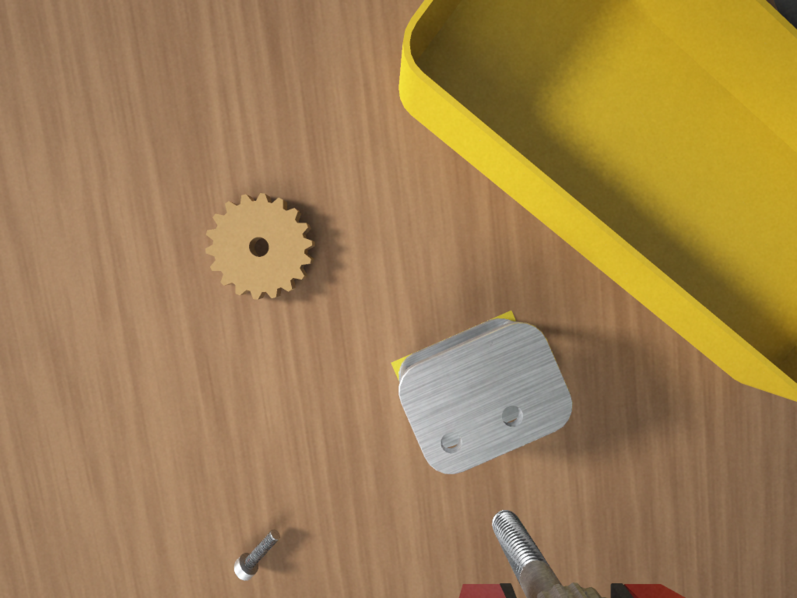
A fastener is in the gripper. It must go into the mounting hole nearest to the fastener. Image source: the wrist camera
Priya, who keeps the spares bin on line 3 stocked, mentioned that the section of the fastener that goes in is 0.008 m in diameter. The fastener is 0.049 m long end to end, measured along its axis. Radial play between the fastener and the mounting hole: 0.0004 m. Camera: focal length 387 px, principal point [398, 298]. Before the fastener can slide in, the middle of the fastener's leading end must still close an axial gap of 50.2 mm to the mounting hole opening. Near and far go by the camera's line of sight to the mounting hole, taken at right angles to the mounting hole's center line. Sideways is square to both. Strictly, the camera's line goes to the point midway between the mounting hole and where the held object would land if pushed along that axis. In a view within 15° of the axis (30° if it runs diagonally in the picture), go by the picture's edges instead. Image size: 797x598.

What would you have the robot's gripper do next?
Tilt the fastener's tail end 2.2 deg left and 4.1 deg to the far side, pivoting on its leading end. Move the fastener 6.1 mm left and 7.0 mm to the near side. Then slide it straight in.
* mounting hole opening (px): [451, 442]
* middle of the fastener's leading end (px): [505, 523]
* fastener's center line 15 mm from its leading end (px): [523, 554]
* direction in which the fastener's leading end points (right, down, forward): [-0.01, 0.08, 1.00]
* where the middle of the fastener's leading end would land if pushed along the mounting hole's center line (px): [471, 452]
